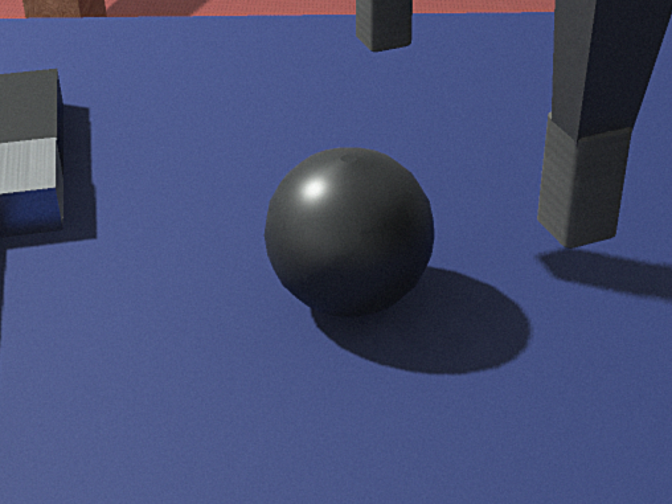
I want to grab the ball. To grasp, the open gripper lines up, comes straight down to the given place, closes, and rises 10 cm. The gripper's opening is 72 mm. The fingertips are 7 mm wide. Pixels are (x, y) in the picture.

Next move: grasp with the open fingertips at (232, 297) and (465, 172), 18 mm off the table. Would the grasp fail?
No
